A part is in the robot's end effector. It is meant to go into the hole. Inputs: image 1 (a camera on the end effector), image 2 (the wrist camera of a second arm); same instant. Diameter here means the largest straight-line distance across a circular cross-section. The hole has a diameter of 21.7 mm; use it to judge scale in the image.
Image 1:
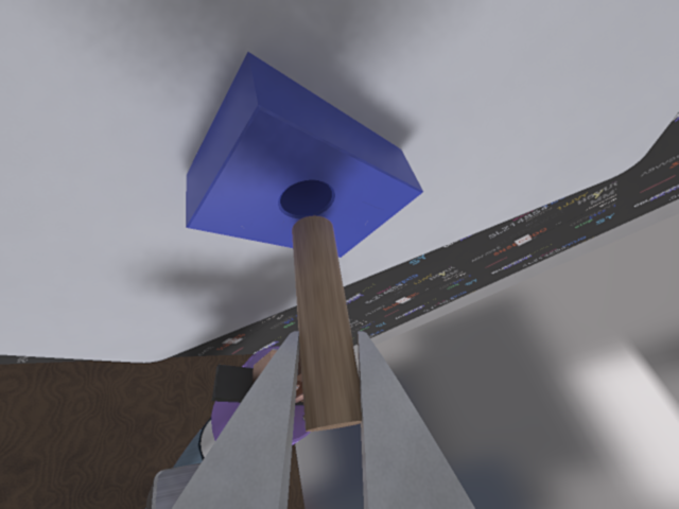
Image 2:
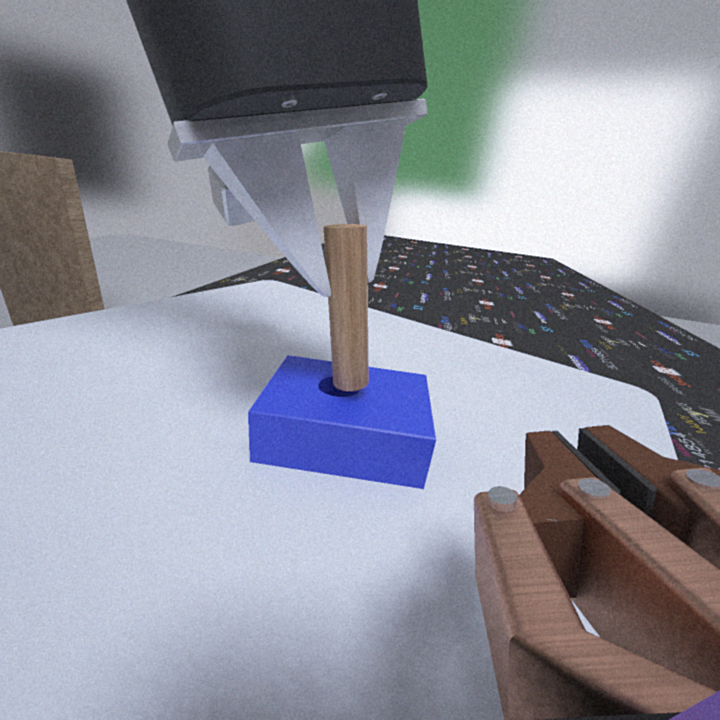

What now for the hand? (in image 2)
Tilt the part's back end 7° right, pivoting on its tip. Move the part 6.0 mm left and 8.6 mm farther from the camera. Then guide it straight in.
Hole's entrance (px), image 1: [307, 200]
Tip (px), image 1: [312, 229]
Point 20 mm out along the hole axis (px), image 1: [317, 241]
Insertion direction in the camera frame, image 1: [-0.25, -0.83, 0.49]
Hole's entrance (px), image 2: [338, 384]
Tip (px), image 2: [351, 381]
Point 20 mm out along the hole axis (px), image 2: [342, 350]
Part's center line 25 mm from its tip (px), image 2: [349, 334]
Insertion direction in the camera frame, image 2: [-0.11, 0.89, 0.43]
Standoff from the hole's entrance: 7.5 mm
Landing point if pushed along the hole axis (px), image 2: [349, 394]
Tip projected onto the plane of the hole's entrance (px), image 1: [309, 216]
